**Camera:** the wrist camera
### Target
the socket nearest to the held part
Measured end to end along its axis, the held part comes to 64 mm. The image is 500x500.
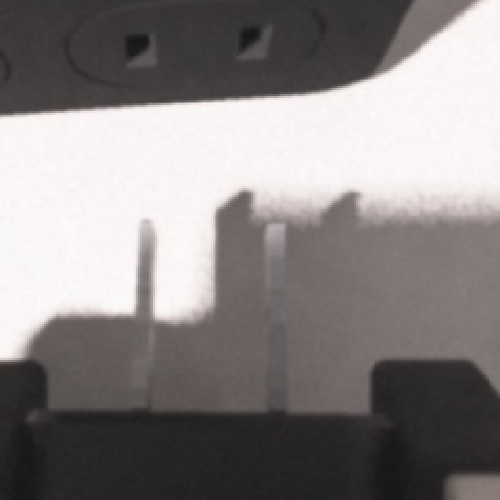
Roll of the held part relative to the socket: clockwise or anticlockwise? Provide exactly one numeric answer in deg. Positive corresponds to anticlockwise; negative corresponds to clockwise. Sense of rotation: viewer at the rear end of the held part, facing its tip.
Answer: 2

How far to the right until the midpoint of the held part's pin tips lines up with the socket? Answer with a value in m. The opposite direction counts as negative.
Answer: 0.000

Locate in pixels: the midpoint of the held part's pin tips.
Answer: (211, 226)

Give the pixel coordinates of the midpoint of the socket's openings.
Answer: (196, 47)

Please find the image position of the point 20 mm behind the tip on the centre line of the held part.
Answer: (208, 446)

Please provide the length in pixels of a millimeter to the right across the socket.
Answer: 9.0

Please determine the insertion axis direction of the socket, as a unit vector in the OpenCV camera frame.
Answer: [-0.09, -0.90, 0.42]

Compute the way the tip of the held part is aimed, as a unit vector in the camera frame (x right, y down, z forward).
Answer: [0.01, -0.91, 0.42]

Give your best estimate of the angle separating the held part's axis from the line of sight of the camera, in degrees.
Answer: 78°

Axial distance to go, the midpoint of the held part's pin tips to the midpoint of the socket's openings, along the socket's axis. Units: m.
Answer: 0.020 m

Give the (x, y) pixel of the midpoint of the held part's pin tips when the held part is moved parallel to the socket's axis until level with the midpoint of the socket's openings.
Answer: (196, 47)
